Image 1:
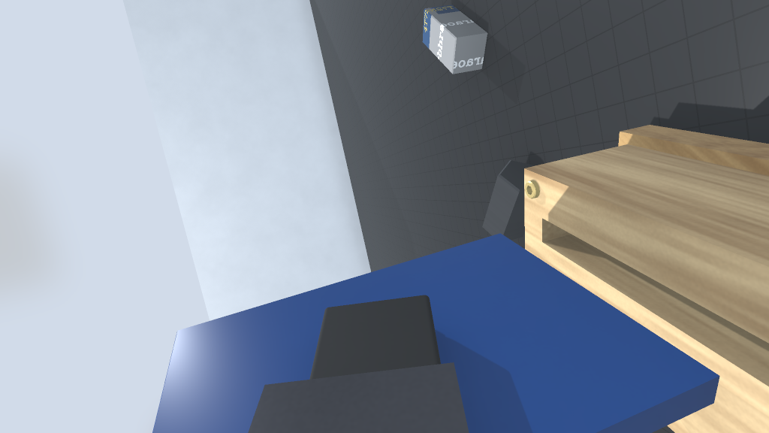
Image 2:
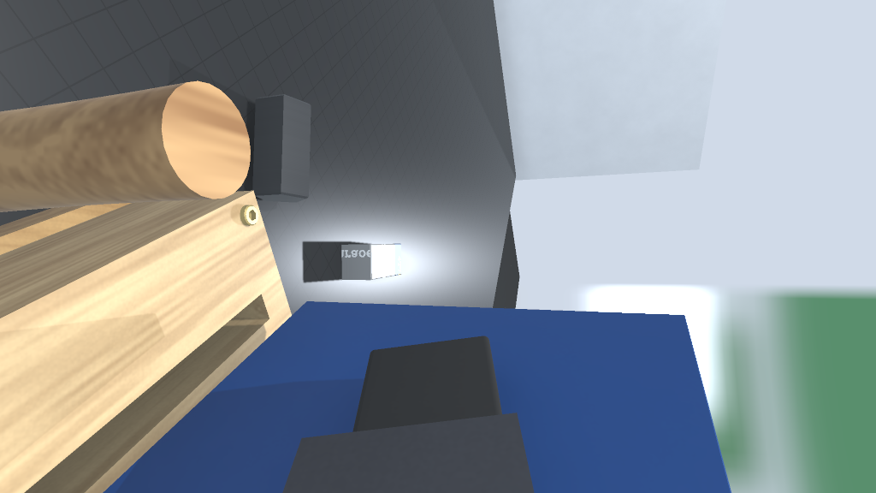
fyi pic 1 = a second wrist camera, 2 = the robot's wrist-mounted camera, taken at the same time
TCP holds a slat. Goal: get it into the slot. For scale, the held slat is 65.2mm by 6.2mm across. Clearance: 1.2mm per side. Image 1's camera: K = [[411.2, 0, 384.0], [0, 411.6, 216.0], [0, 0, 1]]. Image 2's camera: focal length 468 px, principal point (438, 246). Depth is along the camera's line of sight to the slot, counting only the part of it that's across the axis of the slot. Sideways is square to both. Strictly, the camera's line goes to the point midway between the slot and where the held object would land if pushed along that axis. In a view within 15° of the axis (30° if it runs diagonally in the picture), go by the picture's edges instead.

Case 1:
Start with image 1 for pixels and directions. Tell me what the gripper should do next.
It's lined up and straight, so push it straight in.
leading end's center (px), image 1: (577, 293)
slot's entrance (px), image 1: (626, 280)
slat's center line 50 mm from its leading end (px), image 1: (382, 364)
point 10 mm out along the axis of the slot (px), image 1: (592, 291)
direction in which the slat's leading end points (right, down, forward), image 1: [0.94, -0.25, 0.23]
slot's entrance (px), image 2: (179, 383)
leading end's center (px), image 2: (229, 388)
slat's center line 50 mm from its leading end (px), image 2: (440, 413)
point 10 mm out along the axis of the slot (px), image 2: (214, 386)
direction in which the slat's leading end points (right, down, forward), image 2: [-0.94, 0.01, 0.34]
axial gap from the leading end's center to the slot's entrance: 13.9 mm
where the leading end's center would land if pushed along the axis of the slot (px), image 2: (180, 383)
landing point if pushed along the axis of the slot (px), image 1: (626, 278)
